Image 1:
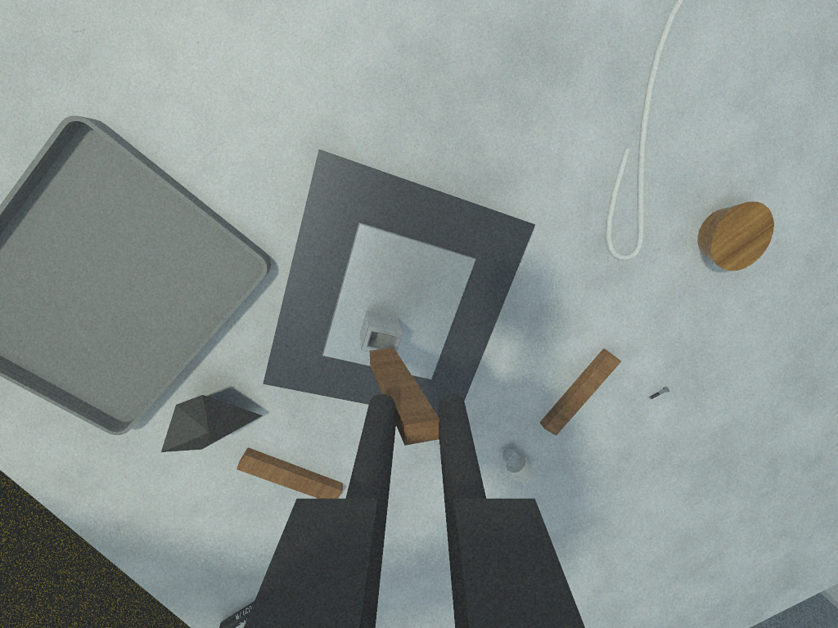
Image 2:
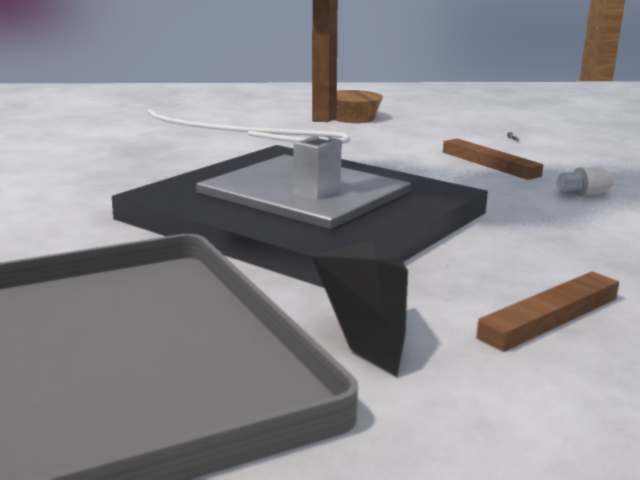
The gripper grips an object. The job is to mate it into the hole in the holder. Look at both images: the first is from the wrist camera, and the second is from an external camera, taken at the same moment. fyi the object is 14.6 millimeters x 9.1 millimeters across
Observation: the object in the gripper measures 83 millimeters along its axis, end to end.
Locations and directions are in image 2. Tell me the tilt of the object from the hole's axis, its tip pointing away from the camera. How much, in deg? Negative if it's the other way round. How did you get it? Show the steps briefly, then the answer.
If it were straight, the object would be seen about 77° from end-on
It's seen about 85° from end-on
Its back end leans 85 - 77 = 8° further from the camera, so its tip points nearer to the camera
Final answer: -8

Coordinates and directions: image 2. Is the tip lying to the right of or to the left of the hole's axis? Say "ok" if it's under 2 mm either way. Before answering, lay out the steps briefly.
Tip at (324, 120), hole at (318, 140)
Gap along the axis ≈ 11.5 mm
Pushed straight in, it lands at (323, 141)
Its miss has a component of 5.9 px to the right
Scale that way ≈ 1.86 px/mm
Offset = 5.9 / 1.86 = 3.2 mm
Final answer: Right

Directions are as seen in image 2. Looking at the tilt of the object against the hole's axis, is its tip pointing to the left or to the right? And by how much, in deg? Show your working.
Tip at (324, 120)
50 mm back along its center line: (325, 23)
If it were straight, that would be at (326, 24)
The difference has a component of 1.9 px to the left
At about 1.95 px/mm, that's 1.9 / 1.95 = 1.0 mm
Its back end leans asin(1.0 / 50) = 1° that way, so its tip points to the right
Final answer: Right, 1°

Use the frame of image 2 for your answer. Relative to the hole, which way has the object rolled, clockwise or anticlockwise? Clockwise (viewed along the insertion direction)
Anticlockwise

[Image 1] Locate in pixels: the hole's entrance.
(382, 342)

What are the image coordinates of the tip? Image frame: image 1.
(381, 356)

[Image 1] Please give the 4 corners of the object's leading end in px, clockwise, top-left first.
(370, 351), (392, 348), (393, 360), (371, 363)

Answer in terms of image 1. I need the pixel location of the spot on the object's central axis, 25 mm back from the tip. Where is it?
(391, 373)

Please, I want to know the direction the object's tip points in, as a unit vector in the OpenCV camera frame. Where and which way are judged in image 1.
[-0.28, -0.27, 0.92]

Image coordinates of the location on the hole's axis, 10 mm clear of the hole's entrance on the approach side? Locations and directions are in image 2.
(318, 122)

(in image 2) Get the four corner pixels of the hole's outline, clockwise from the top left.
(302, 142), (319, 136), (333, 139), (317, 145)

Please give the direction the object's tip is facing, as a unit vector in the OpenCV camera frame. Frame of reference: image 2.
[-0.01, 0.97, 0.24]

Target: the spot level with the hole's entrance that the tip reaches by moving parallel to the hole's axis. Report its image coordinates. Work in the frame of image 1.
(380, 347)
